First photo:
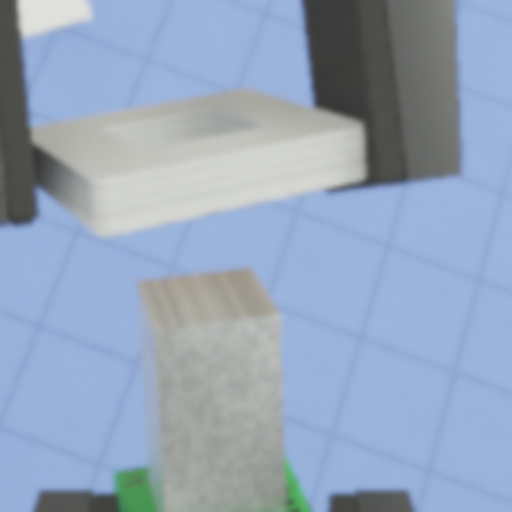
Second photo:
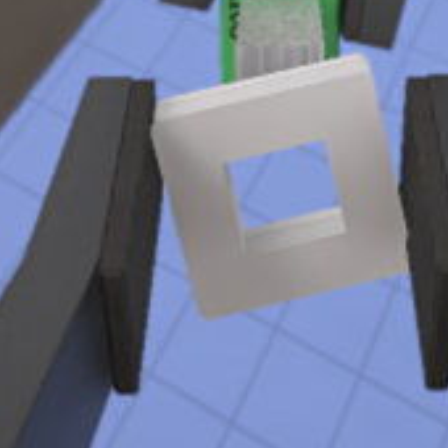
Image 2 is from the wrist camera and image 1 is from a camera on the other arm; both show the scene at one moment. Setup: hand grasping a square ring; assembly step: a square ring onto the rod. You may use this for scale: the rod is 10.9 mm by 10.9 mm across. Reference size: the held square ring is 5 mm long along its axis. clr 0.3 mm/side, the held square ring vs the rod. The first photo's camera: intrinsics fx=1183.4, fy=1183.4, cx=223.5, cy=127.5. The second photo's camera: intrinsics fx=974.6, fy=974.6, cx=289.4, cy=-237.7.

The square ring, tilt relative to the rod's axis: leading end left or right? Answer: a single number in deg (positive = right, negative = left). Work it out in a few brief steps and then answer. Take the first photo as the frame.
Leading end at (186, 178)
10 mm back along its center line: (174, 70)
If it were straight, that would be at (181, 71)
The difference has a component of 6.4 px left
At about 11.23 px/mm, that's 6.4 / 11.23 = 0.6 mm
Its back end leans asin(0.6 / 10) = 3° that way, so its leading end points right
So: 3
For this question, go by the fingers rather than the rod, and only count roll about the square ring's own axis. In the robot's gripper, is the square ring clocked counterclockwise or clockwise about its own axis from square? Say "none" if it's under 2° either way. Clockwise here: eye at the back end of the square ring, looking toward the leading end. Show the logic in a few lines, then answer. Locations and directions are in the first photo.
Across its leading end, its midline runs from (56, 205) to (305, 153)
Square in the fingers, that would run from (51, 198) to (316, 158)
So it's rolled about 12° counterclockwise
So: counterclockwise
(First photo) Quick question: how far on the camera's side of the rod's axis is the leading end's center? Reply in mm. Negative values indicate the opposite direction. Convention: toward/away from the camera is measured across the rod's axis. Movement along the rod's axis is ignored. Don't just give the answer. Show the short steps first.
The first photo: leading end at (186, 178), rod at (205, 296)
The second photo: leading end at (282, 173), rod at (280, 89)
Let g be the gap along the axis, d the offset away from the first photo's camera, and s the offset to the right in the first photo
s ≈ -1.2 mm
In the first photo it looks 10.8 mm out along the axis: 0.92 g + 0.4 d = 10.8
In the second photo it looks 9.2 mm out along the axis: 0.4 g + 0.9 d - 0.15 s = 9.2
Solving: g = 9.1 mm, d = 6.0 mm
So: -6.0
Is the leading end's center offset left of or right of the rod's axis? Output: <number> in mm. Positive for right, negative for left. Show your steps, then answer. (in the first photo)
Leading end at (186, 178), rod at (205, 296)
Gap along the axis ≈ 9.2 mm
Pushed straight on, it lands at (191, 271)
Its miss has a component of 13.2 px left
Scale that way ≈ 11.01 px/mm
Offset = 13.2 / 11.01 = 1.2 mm
So: -1.2
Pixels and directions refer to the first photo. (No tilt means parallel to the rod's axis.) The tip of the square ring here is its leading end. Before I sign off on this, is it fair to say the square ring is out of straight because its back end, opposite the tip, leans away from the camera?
Yes
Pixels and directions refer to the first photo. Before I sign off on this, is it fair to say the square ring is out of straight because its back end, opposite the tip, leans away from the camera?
Yes
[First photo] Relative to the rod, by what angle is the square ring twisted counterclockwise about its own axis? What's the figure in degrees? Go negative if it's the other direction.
12
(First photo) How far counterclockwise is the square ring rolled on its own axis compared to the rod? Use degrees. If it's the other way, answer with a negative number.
12
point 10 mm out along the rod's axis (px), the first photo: (200, 189)
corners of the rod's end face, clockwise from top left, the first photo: (136, 280), (251, 266), (280, 313), (153, 329)
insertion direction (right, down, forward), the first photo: [0.04, 0.96, 0.27]
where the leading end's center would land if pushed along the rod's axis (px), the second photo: (282, 135)
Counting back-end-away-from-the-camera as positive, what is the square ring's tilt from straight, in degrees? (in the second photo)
4 degrees
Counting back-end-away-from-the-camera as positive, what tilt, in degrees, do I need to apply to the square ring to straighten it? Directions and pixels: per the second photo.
-4 degrees
